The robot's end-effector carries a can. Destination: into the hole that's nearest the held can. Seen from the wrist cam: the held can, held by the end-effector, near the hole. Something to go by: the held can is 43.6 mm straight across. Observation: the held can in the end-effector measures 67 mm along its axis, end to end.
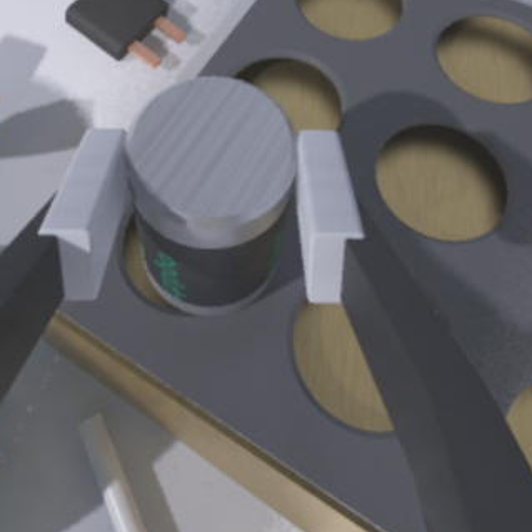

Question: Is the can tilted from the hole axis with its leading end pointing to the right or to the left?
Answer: left

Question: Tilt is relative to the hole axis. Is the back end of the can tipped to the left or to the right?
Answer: right

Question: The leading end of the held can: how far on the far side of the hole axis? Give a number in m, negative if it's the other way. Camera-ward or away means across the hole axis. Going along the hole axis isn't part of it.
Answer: -0.005

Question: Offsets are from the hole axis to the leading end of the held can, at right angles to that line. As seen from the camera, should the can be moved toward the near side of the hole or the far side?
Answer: far

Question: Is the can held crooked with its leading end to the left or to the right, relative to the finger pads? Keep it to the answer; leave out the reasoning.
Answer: left

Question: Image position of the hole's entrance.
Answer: [192, 238]

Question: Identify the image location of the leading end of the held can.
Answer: [211, 248]

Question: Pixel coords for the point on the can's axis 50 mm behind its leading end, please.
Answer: [211, 174]

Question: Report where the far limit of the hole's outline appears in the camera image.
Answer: [185, 176]

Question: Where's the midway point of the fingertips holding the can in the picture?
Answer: [212, 158]

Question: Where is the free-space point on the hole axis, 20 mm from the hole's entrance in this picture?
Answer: [188, 211]

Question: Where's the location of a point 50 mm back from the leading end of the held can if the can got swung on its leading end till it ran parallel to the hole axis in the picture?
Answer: [204, 174]

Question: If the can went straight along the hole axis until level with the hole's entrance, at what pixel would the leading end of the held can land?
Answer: [211, 249]
